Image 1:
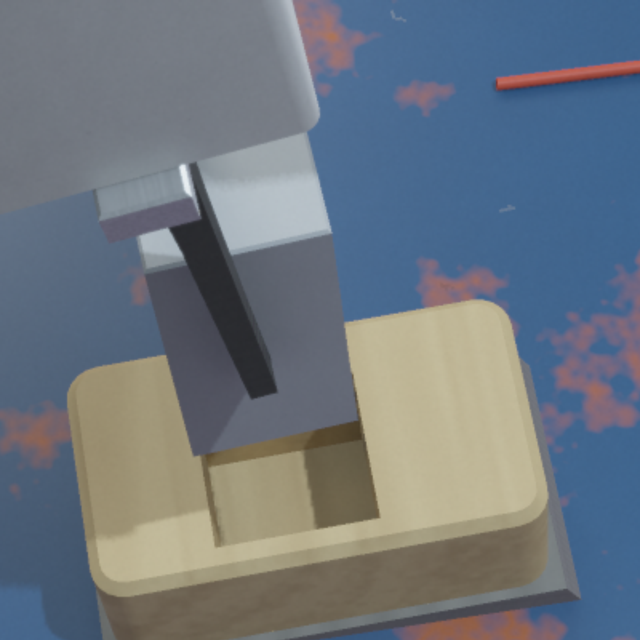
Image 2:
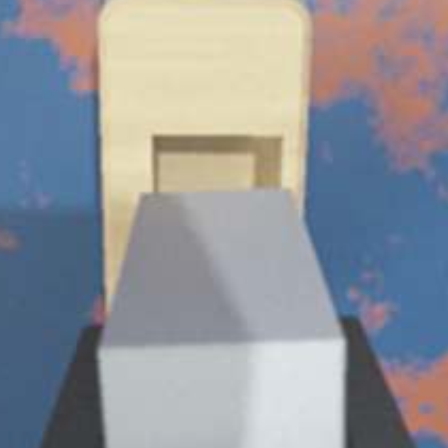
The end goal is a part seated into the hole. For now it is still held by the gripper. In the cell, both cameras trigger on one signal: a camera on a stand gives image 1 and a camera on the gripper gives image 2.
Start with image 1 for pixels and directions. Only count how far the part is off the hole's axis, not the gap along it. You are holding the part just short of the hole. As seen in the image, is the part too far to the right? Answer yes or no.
No
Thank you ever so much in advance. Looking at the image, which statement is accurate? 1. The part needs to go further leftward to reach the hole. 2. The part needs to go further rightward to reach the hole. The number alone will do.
2
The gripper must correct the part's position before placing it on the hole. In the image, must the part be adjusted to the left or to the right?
To the right
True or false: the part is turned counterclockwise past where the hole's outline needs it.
True
